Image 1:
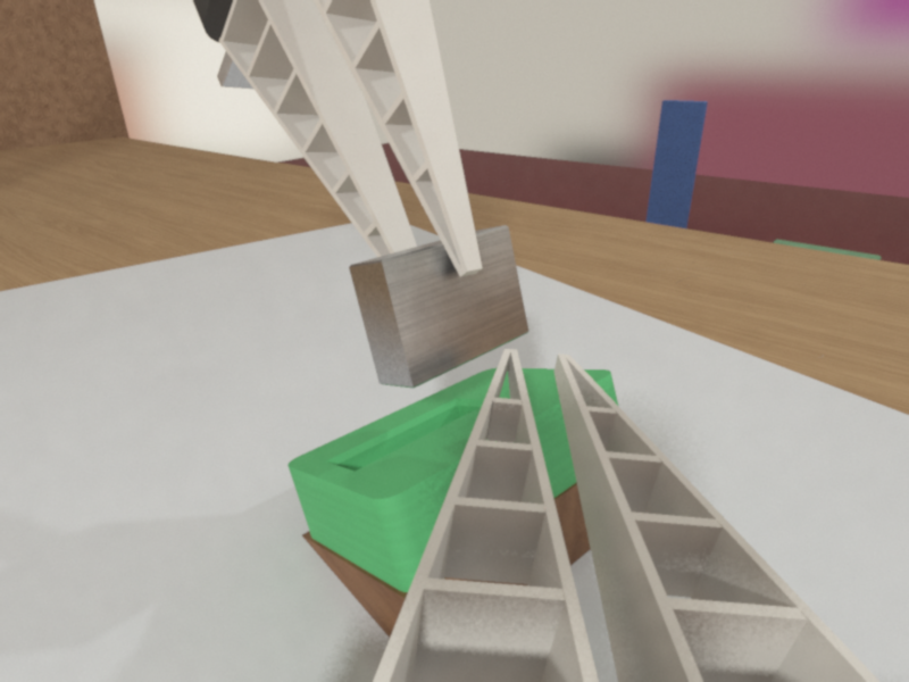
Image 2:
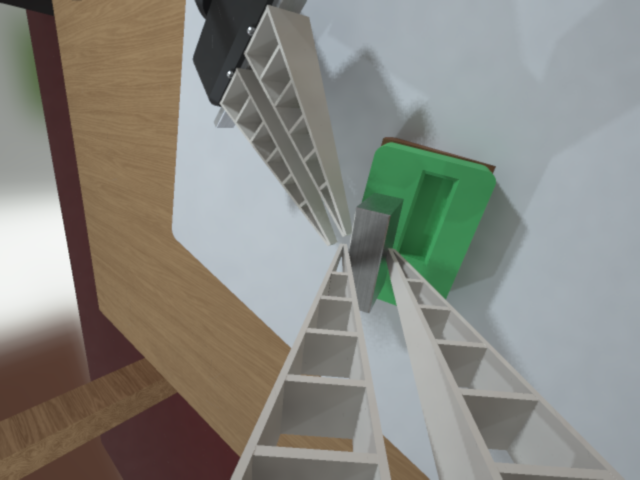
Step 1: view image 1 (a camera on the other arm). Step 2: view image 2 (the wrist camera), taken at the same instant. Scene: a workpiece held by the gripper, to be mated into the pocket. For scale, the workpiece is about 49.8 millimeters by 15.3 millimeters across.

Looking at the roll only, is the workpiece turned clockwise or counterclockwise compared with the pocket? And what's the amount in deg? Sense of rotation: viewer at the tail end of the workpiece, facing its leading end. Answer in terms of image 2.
5 deg counterclockwise

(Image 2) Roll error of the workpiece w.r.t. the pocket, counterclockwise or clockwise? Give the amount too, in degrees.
5 deg counterclockwise

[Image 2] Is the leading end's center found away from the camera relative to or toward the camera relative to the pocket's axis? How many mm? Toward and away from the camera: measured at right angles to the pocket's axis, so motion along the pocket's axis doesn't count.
11.5 mm away

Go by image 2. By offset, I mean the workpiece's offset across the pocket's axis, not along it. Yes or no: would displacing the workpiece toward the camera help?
Yes

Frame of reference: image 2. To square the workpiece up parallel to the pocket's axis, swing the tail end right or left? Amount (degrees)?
4 deg right

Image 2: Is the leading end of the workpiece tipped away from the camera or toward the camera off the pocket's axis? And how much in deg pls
0 deg

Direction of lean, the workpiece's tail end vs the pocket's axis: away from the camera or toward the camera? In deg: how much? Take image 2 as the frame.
0 deg
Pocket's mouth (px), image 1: [412, 430]
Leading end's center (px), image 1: [459, 357]
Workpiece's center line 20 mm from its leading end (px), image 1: [444, 293]
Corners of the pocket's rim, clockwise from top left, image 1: [333, 459], [455, 400], [484, 402], [357, 467]
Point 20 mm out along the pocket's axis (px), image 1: [395, 371]
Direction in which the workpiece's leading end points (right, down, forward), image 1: [0.22, 0.95, 0.22]
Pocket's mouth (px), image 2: [424, 220]
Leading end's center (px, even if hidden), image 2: [380, 239]
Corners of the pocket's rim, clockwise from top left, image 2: [425, 174], [454, 181], [424, 263], [398, 254]
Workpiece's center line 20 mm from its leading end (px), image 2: [370, 252]
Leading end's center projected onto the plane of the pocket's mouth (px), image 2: [385, 228]
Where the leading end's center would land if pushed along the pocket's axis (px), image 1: [476, 421]

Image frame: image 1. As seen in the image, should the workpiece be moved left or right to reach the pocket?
Left

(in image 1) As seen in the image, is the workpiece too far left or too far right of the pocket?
Too far right

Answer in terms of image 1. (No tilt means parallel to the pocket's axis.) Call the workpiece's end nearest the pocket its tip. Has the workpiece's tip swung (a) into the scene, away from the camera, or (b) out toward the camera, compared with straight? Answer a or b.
a
